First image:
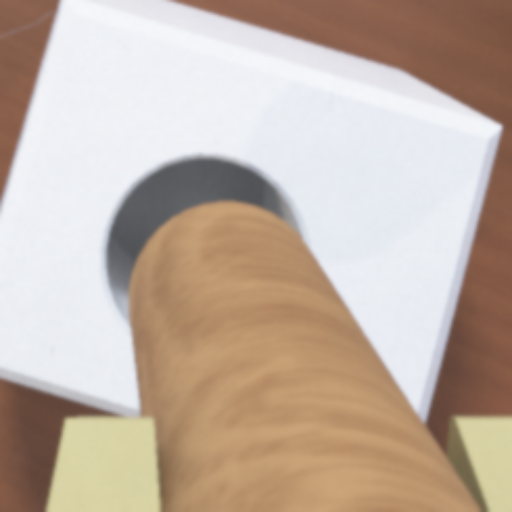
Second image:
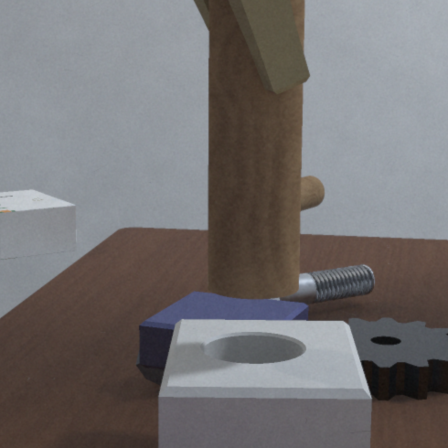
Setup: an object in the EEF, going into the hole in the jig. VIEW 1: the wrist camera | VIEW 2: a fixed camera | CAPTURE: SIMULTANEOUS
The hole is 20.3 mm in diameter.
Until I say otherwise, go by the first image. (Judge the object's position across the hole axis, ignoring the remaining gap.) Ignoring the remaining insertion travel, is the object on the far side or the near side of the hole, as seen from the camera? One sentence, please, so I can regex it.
It is on the far side.

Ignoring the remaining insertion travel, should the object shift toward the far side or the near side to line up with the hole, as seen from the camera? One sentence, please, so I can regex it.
It should shift toward the near side.

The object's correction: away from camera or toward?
Toward the camera.
